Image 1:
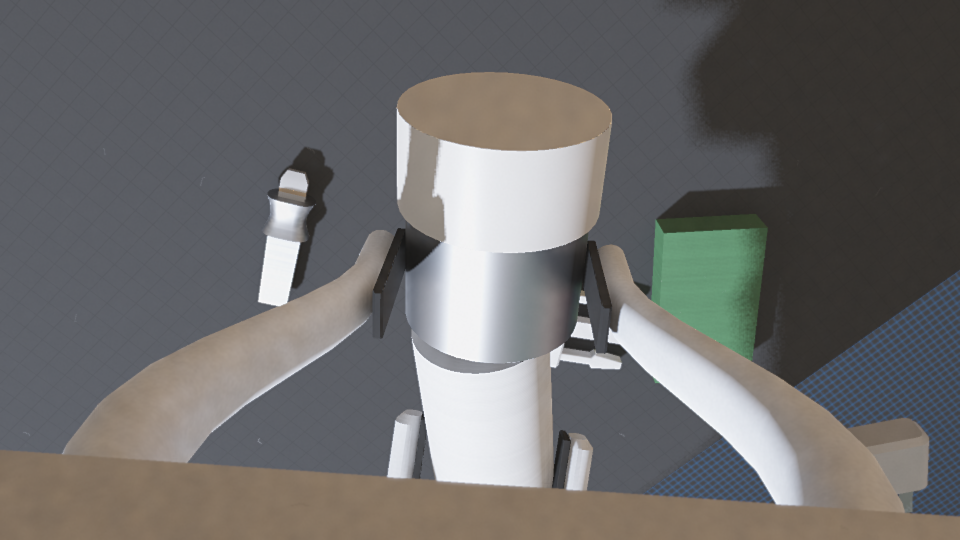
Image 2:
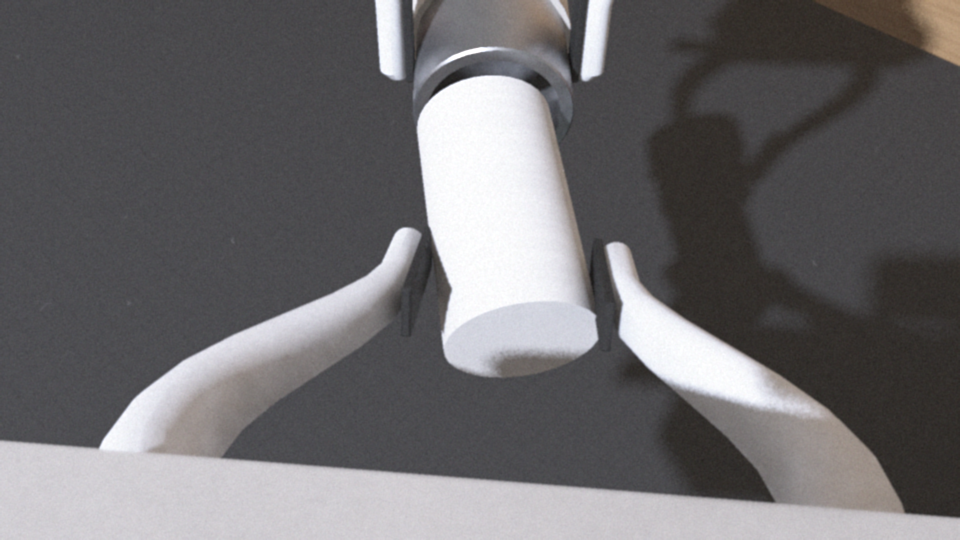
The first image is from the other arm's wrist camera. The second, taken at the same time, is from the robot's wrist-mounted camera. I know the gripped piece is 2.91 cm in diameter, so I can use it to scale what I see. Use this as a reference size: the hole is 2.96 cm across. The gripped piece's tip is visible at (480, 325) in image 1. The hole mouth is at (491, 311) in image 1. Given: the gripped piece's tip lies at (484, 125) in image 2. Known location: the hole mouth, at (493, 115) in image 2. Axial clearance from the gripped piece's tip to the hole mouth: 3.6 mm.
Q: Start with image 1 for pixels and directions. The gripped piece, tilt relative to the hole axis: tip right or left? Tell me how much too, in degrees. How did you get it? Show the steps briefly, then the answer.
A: Tip at (480, 325)
50 mm back along its center line: (495, 479)
If it were straight, that would be at (470, 493)
The difference has a component of 23.8 px right
At about 4.1 px/mm, that's 23.8 / 4.1 = 5.8 mm
Its rear end leans asin(5.8 / 50) = 7° that way, so its tip points left
Answer: Left, 7°
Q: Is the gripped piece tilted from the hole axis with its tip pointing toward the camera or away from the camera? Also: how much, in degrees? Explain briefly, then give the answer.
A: Tip at (480, 325)
50 mm back along its center line: (495, 479)
If it were straight, that would be at (470, 493)
The difference has a component of 13.9 px away from the camera
At about 3.06 px/mm, that's 13.9 / 3.06 = 4.5 mm
Its rear end leans asin(4.5 / 50) = 5° that way, so its tip points toward the camera
Answer: Toward, 5°
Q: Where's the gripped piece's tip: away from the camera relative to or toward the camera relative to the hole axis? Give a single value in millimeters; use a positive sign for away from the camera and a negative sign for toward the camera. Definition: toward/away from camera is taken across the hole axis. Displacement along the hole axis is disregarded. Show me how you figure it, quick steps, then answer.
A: Image 1: tip at (480, 325), hole at (491, 311)
Image 2: tip at (484, 125), hole at (493, 115)
Let g be the gap along the axis, d the offset away from image 1's camera, and s the offset to the right in image 1
s ≈ -2.2 mm
In image 1 it looks 3.2 mm out along the axis: 0.82 g - 0.57 d = 3.2
In image 2 it looks 2.1 mm out along the axis: 0.66 g + 0.75 d + 0.05 s = 2.1
Solving: g = 3.7 mm, d = -0.3 mm
Answer: -0.3
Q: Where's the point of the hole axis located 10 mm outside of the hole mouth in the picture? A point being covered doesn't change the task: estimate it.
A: (488, 349)
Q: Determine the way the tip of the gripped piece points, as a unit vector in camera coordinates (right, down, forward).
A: [-0.07, -0.80, -0.60]
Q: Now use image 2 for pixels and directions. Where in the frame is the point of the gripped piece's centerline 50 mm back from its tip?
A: (519, 325)
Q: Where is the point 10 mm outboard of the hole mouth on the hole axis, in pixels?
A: (494, 146)
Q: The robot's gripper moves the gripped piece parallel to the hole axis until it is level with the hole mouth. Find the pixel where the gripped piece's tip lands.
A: (483, 114)
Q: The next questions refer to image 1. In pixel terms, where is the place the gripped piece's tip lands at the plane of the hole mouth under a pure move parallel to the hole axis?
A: (480, 311)
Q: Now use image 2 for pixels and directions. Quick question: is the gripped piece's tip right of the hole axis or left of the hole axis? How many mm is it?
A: Left, 2.2 mm
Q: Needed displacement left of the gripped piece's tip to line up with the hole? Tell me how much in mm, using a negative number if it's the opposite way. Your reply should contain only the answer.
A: -2.2
